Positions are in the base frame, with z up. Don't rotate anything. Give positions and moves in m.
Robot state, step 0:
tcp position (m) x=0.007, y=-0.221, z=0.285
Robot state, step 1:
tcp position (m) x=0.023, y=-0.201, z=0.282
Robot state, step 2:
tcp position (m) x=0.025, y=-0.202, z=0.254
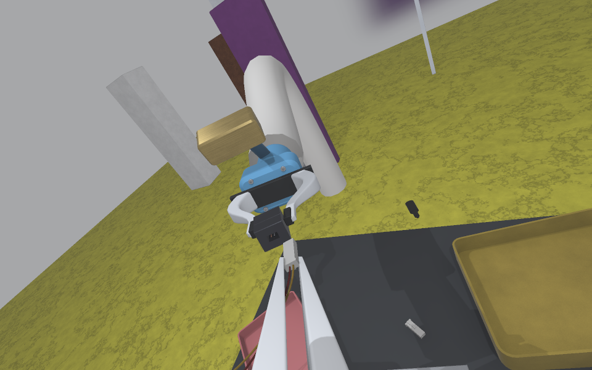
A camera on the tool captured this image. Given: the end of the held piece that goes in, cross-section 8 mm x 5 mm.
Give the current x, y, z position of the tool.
x=0.025, y=-0.202, z=0.254
